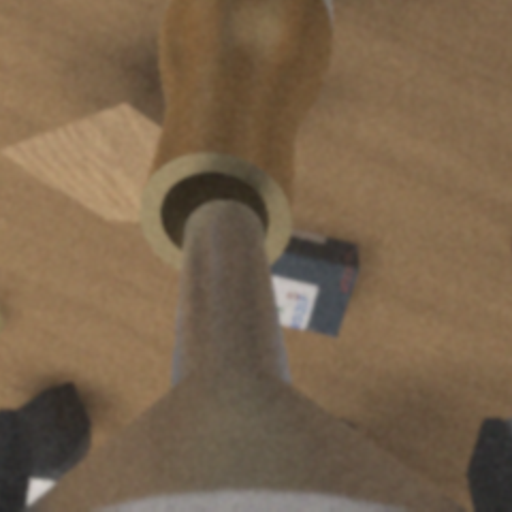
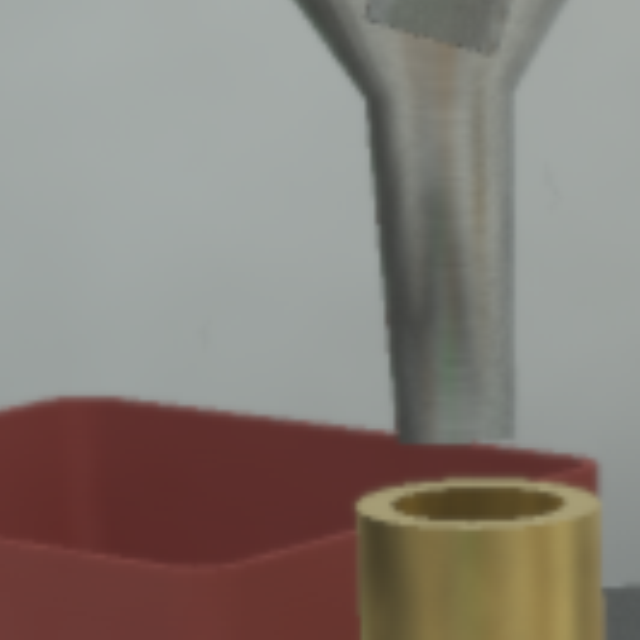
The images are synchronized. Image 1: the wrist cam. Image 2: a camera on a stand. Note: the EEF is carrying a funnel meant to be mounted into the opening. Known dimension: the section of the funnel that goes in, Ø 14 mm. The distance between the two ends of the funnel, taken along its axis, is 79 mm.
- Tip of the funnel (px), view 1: (223, 233)
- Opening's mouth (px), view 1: (214, 218)
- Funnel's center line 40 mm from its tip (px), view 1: (234, 470)
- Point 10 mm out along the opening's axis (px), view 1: (206, 261)
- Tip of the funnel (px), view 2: (456, 439)
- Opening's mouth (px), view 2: (478, 503)
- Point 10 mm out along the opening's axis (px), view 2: (475, 398)
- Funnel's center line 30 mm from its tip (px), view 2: (440, 121)
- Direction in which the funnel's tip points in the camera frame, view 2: [0.05, 1.00, -0.03]
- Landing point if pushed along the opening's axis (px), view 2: (458, 500)
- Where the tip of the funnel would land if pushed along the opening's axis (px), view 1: (227, 209)
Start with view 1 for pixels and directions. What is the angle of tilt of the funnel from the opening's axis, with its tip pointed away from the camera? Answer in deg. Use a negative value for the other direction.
2
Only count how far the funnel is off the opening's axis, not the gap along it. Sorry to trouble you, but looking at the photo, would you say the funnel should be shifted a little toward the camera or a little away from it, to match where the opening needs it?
away
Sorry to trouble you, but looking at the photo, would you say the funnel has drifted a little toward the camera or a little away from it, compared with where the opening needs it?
toward
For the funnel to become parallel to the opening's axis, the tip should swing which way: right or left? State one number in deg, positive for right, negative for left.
7
